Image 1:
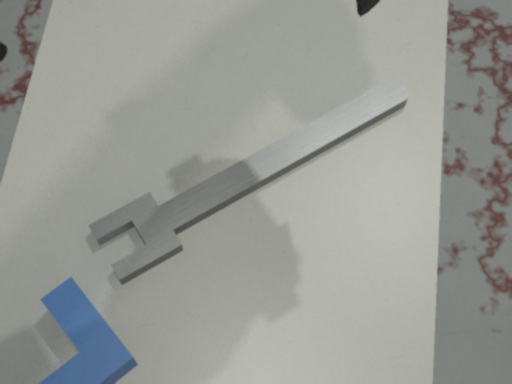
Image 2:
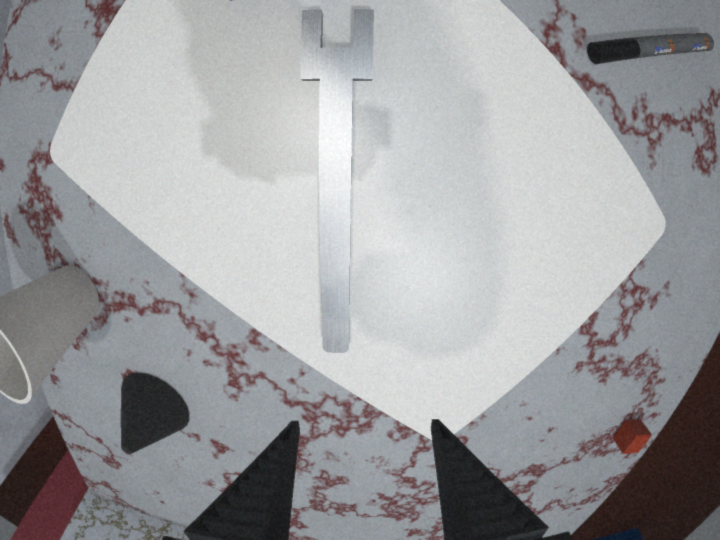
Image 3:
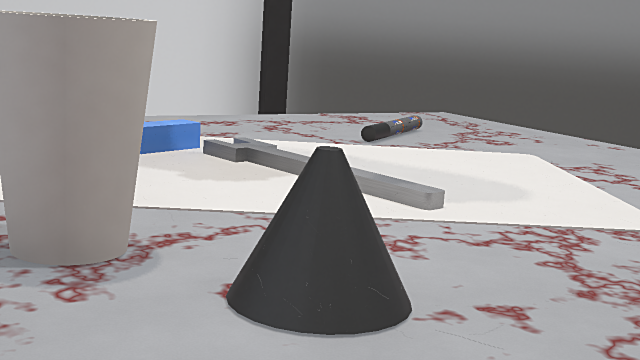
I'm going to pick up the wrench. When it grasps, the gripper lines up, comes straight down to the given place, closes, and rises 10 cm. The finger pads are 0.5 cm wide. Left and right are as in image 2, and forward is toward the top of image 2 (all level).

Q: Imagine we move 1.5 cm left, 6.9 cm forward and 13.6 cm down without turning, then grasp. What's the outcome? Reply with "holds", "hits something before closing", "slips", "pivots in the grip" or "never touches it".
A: holds

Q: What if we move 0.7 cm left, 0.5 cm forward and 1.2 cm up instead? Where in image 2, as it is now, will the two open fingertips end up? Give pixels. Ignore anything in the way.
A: (272, 439) and (416, 440)

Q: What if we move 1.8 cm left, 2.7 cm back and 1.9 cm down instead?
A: (272, 435) and (378, 437)

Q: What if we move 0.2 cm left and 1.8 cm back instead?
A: (298, 454) and (420, 454)

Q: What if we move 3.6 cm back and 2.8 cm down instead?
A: (314, 434) and (414, 433)

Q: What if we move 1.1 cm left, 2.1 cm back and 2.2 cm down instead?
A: (285, 422) and (393, 422)

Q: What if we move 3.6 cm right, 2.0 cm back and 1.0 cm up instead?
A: (396, 479) and (515, 467)

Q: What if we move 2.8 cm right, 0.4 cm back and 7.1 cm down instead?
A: (372, 333) and (461, 330)

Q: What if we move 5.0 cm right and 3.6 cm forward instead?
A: (448, 344) and (579, 335)
